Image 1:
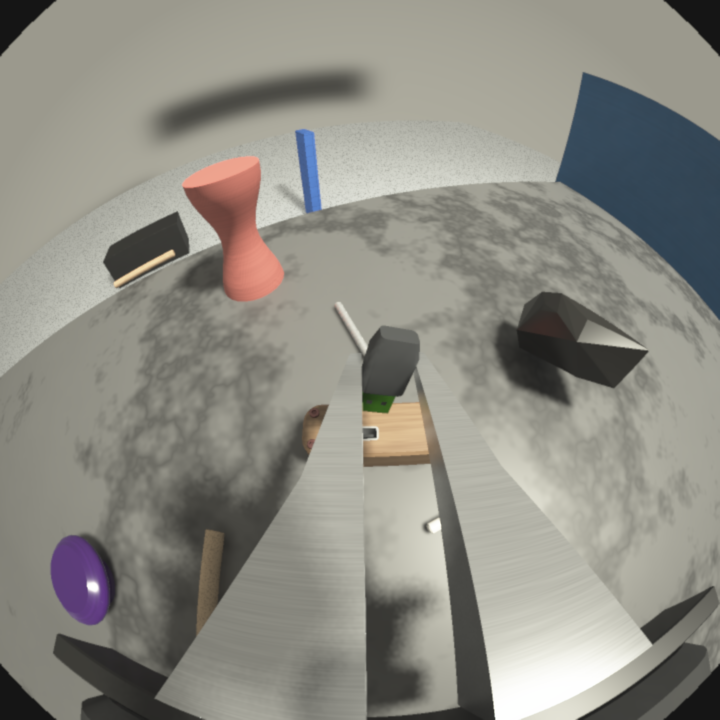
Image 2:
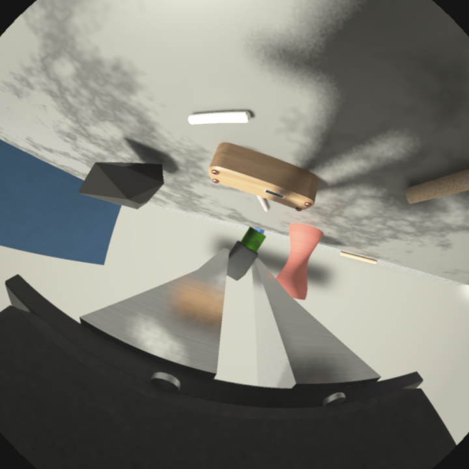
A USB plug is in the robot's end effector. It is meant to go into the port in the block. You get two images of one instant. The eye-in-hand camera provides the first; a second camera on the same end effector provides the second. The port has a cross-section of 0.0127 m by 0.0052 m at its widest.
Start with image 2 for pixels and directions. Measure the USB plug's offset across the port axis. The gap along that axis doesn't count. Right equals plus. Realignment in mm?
4 mm

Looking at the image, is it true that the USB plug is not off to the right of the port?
Yes

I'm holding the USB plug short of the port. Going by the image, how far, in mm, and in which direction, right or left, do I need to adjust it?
4 mm, right

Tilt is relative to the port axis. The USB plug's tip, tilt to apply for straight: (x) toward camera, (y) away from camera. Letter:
y

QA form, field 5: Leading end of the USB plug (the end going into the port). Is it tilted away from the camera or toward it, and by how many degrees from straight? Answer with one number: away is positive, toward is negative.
-12°

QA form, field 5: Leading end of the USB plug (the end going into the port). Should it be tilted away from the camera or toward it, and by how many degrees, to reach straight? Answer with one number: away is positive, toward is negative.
12°

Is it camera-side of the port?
Yes.

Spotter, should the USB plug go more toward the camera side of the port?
No

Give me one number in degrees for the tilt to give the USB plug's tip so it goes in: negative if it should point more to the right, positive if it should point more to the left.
+16°

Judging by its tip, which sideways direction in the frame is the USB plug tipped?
Right
